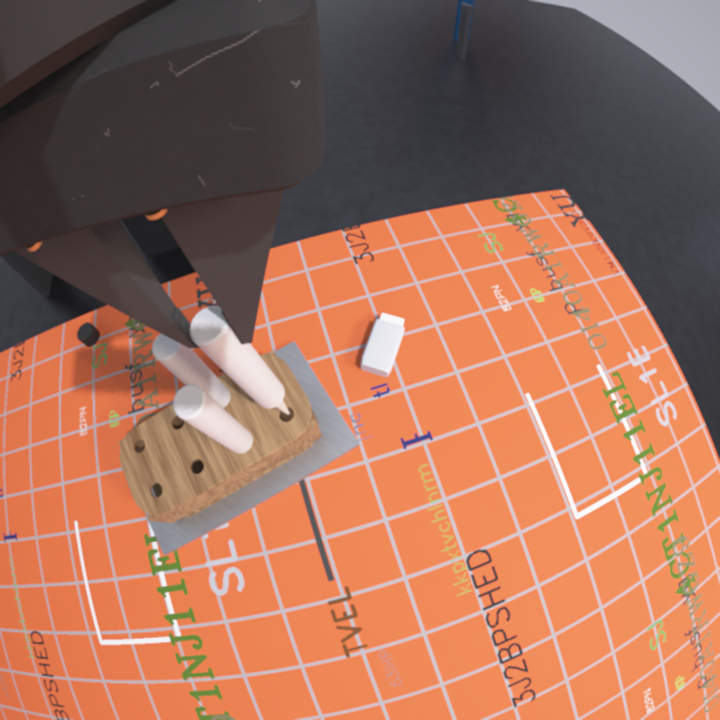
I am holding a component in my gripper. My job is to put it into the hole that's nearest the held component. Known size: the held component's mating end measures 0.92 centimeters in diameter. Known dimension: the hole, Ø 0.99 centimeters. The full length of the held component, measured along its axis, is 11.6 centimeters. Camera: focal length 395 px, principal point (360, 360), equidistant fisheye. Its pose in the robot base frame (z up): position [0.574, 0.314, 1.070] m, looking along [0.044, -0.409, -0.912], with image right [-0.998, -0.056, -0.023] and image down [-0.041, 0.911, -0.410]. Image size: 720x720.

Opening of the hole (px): (286, 414)
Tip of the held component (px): (288, 413)
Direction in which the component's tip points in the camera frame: [0.09, 0.40, 0.91]
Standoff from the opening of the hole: 0.2 mm
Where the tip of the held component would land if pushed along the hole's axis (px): (288, 413)
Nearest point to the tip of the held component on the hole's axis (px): (286, 414)
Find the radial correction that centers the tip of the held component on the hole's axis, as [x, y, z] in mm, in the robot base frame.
[1.0, 0.7, 0.0]
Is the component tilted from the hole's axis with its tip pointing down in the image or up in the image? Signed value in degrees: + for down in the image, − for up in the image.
0
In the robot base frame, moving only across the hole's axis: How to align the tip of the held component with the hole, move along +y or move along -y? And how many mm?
+y, 0.7 mm
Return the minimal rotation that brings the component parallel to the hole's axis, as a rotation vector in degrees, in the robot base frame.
[1, -4, 0]
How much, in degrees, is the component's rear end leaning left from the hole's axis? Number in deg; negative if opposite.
4
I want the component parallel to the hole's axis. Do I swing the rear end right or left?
Right
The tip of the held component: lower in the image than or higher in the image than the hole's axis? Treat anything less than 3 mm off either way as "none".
none
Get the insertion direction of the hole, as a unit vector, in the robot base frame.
[0.00, 0.00, -1.00]
